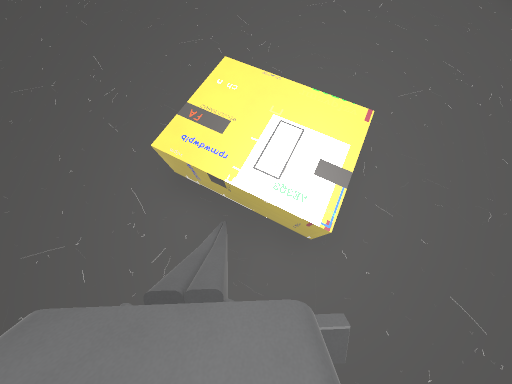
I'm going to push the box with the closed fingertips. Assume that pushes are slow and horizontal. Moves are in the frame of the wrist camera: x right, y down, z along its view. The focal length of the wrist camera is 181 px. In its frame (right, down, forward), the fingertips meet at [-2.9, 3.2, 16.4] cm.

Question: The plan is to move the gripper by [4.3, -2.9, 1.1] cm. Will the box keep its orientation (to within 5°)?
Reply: No.

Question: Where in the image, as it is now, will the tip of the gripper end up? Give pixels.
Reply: [271, 195]

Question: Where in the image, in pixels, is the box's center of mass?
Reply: [266, 143]

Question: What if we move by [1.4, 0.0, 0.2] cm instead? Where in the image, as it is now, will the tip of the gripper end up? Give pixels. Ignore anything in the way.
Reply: [240, 227]

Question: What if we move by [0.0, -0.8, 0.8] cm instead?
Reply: [225, 217]

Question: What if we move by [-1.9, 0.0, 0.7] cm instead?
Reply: [205, 226]

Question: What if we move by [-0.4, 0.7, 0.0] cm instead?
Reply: [219, 235]
